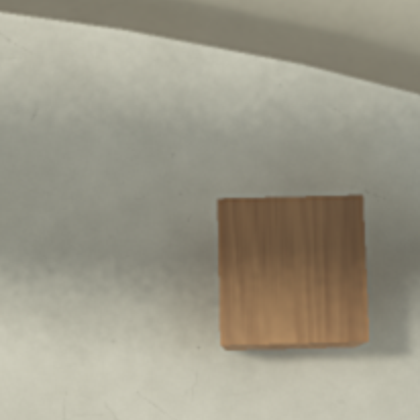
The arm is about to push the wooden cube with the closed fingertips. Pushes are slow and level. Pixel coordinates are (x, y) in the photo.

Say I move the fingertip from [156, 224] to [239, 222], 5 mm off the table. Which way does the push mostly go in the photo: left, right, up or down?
right

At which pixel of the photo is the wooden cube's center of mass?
[290, 277]

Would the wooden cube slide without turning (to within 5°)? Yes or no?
No
